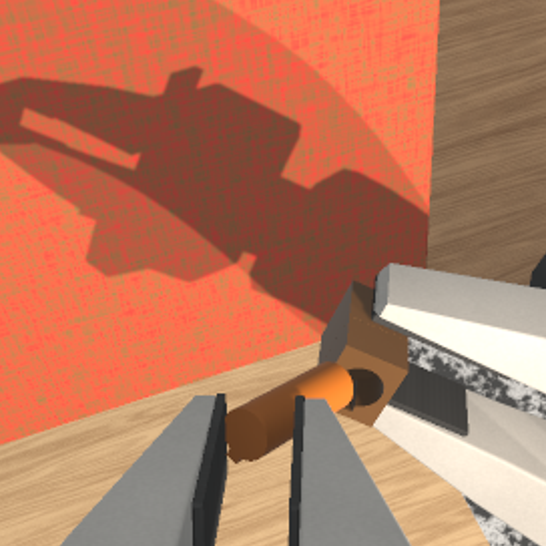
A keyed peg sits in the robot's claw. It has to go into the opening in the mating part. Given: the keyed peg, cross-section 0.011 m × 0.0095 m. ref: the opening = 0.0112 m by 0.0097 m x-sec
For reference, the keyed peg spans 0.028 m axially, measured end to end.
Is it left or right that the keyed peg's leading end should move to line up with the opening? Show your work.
Tip at x=332, y=385, opening at x=359, y=387
Gap along the axis ≈ 2.7 mm
Pushed straight in, it lands at x=333, y=376
Its miss has a component of 26.7 px left
Scale that way ≈ 5.06 px/mm
Offset = 26.7 / 5.06 = 5.3 mm
Answer: right

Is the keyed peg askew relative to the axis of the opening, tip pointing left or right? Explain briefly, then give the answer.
Tip at x=332, y=385
20 mm back along its center line: x=272, y=419
If it were straight, that would be at x=324, y=456
The difference has a component of 55.5 px left
At about 5.66 px/mm, that's 55.5 / 5.66 = 9.8 mm
Its back end leans asin(9.8 / 20) = 29° that way, so its tip points right
Answer: right

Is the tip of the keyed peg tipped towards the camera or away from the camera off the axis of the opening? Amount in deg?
away, 15°

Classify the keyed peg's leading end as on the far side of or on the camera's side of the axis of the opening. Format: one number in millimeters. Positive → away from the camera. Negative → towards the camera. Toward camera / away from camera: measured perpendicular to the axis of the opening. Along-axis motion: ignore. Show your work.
Tip at x=332, y=385, opening at x=359, y=387
Gap along the axis ≈ 2.7 mm
Pushed straight in, it lands at x=333, y=376
Its miss has a component of 8.4 px towards the camera
Scale that way ≈ 3.96 px/mm
Offset = 8.4 / 3.96 = 2.1 mm
Answer: -2.1
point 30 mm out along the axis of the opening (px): x=351, y=498
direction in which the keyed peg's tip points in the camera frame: [0.58, -0.22, 0.78]
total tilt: 33°
